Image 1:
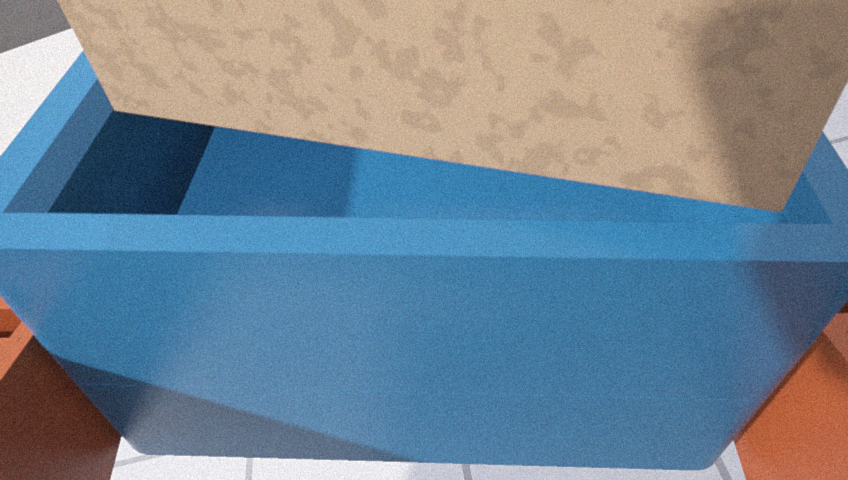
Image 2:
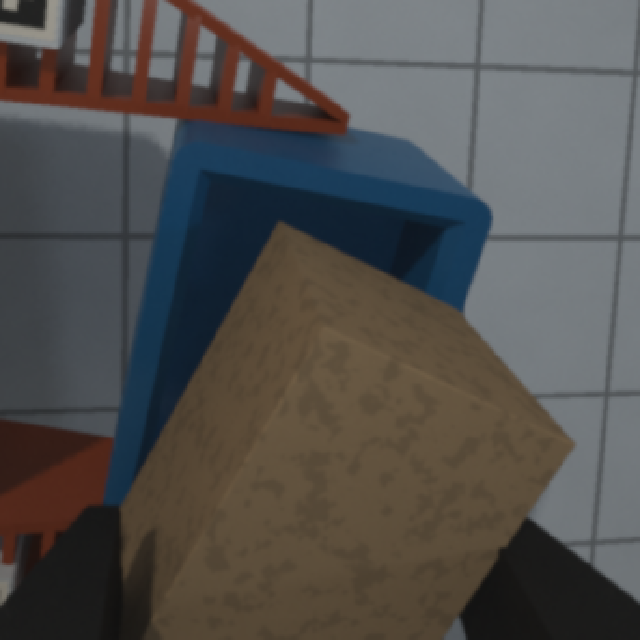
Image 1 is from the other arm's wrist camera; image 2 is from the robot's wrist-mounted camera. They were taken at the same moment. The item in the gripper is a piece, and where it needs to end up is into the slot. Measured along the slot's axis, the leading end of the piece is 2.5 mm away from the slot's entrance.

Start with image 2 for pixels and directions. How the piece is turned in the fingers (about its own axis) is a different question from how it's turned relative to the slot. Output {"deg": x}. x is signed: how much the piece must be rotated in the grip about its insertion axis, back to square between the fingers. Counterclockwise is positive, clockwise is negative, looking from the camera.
{"deg": 27}

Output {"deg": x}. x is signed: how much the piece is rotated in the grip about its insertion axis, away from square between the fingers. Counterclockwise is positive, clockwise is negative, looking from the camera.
{"deg": -27}

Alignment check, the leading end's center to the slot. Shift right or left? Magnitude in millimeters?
2 mm right

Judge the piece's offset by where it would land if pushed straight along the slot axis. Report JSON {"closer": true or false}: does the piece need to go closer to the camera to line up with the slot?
{"closer": true}

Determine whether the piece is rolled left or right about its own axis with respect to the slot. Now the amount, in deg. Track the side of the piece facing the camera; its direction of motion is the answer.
15° right

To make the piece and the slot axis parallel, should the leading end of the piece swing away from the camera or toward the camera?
Toward

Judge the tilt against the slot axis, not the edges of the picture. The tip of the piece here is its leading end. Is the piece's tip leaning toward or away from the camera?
It's leaning away from the camera.
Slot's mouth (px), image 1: (417, 77)
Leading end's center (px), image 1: (451, 57)
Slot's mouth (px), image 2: (282, 395)
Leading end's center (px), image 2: (278, 422)
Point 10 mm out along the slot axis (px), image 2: (289, 431)
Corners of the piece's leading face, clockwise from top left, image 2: (279, 220), (456, 308), (277, 596), (106, 531)
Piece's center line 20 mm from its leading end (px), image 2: (295, 501)
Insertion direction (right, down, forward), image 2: [-0.07, -0.31, 0.95]
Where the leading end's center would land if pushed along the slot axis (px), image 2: (276, 413)
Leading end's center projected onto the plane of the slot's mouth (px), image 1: (451, 79)

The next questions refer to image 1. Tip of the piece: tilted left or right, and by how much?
Right by 3°

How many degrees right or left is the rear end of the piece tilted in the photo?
3° left.
